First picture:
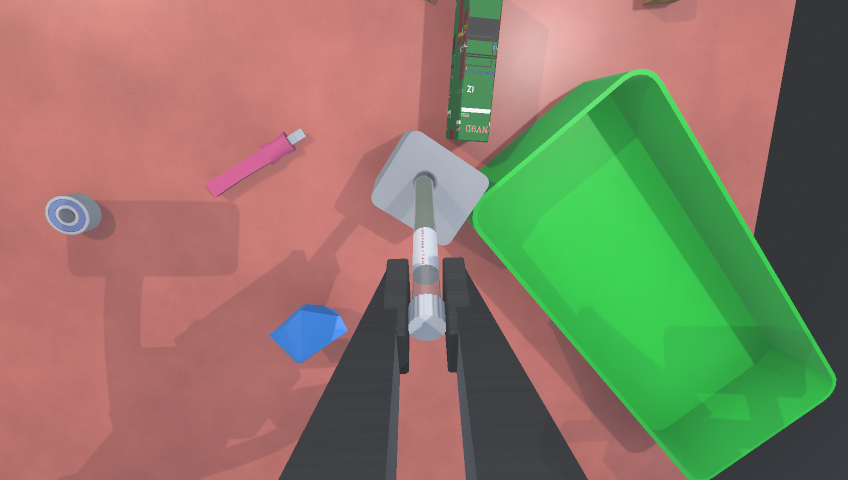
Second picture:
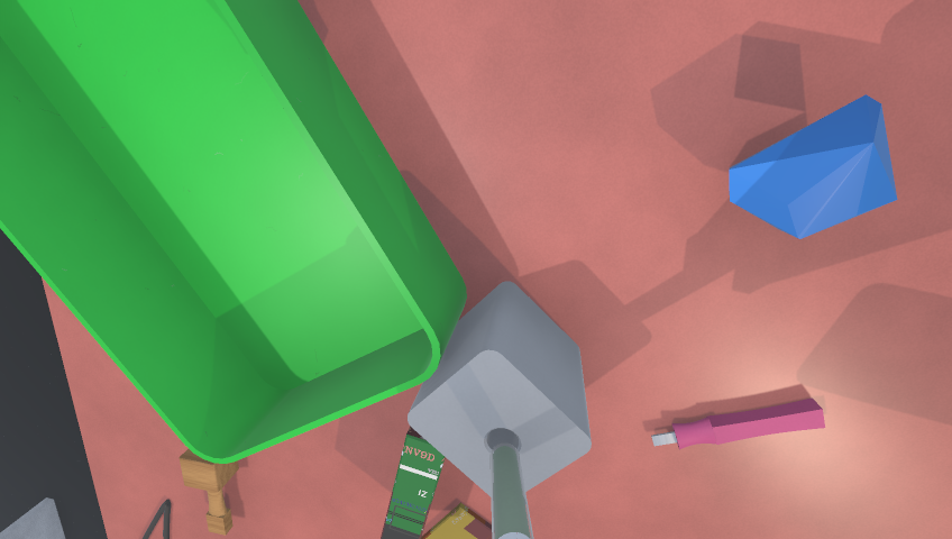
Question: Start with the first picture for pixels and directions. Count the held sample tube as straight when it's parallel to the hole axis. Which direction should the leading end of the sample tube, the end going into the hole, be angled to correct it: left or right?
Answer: left
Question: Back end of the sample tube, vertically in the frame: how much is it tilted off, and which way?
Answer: 20°, down
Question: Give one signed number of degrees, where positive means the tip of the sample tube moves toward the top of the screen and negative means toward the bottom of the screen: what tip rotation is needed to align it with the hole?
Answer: -20
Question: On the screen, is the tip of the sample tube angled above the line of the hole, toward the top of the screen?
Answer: Yes
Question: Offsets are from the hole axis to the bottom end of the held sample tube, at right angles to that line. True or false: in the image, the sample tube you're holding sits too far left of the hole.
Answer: True
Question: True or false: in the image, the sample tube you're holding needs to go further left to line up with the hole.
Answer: False
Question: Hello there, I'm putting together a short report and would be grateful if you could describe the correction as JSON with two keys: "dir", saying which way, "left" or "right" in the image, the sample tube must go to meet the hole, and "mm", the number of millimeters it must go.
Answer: {"dir": "right", "mm": 1.2}
